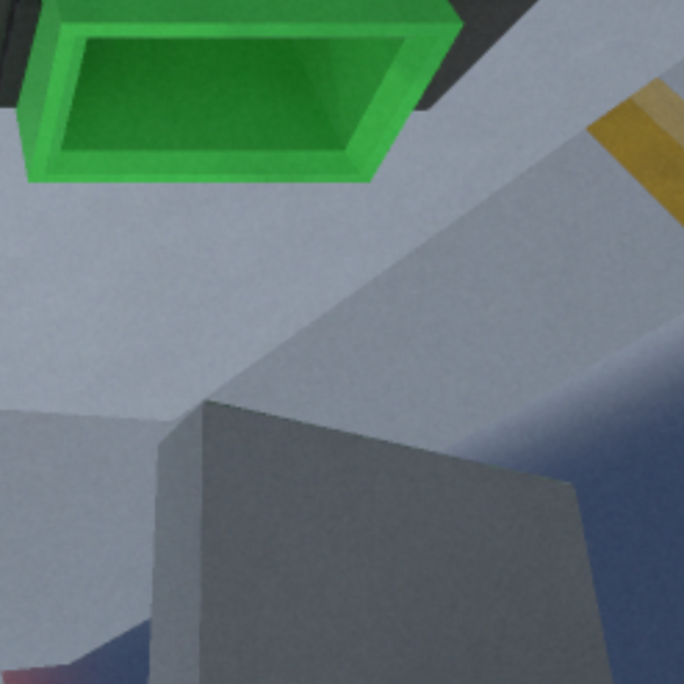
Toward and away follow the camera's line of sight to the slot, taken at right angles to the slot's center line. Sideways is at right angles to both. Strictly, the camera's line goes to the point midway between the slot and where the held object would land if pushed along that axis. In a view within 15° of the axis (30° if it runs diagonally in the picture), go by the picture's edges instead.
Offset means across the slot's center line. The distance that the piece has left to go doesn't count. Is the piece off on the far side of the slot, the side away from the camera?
Yes

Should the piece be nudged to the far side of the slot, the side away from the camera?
No

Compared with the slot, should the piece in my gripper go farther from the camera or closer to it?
It should go closer to the camera.

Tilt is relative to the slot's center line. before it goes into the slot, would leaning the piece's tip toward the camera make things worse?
yes

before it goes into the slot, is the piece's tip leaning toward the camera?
yes

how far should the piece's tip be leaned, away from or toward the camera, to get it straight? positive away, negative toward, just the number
+3°

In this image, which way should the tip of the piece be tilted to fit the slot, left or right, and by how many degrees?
Left, 16 degrees
